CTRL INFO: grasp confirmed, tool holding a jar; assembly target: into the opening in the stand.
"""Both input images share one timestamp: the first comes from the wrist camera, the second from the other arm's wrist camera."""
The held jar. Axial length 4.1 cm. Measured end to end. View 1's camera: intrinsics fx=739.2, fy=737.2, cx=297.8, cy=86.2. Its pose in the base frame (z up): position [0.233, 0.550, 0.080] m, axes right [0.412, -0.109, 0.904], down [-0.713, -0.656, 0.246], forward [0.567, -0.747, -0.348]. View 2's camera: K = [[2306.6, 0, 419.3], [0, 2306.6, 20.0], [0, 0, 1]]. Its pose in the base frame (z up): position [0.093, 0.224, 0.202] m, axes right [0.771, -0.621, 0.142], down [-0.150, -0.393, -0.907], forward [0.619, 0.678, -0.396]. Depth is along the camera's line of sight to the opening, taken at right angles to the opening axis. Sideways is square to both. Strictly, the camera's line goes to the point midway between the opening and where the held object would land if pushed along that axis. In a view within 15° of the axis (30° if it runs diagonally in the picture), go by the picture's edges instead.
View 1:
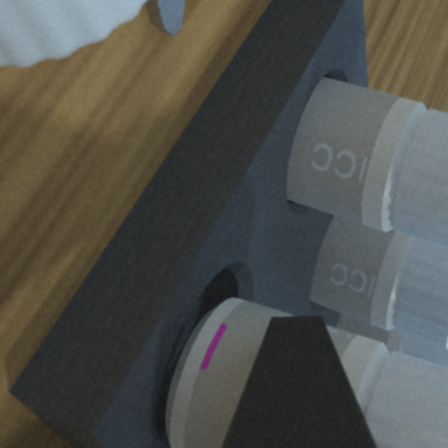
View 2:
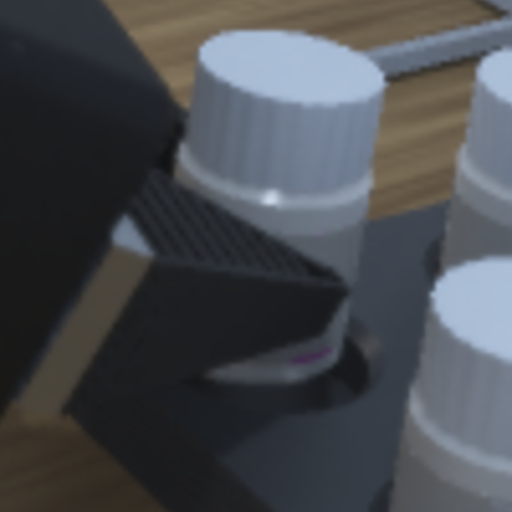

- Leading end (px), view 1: (201, 374)
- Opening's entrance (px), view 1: (209, 351)
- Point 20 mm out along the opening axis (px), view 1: (320, 399)
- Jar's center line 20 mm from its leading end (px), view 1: (317, 414)
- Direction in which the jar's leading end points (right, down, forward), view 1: [-0.93, -0.18, 0.33]
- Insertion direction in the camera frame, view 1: [-0.90, -0.25, 0.35]
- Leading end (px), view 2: (244, 346)
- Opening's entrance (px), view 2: (273, 349)
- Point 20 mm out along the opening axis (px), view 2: (291, 220)
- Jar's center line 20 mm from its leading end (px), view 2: (267, 213)
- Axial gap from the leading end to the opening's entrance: 0.9 mm
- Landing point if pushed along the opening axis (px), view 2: (244, 351)
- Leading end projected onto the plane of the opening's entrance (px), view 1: (196, 371)
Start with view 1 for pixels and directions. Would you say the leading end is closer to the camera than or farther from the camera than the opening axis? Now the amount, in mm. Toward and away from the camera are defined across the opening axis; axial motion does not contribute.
2.2 mm closer
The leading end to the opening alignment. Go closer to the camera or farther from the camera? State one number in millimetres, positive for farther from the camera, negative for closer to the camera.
+2.2
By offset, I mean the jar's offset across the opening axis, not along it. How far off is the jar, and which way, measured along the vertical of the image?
3.6 mm toward the bottom
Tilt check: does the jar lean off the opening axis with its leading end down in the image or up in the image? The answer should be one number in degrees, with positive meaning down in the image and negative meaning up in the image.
+4
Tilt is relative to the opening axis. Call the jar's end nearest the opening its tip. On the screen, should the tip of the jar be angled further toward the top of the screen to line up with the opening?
Yes
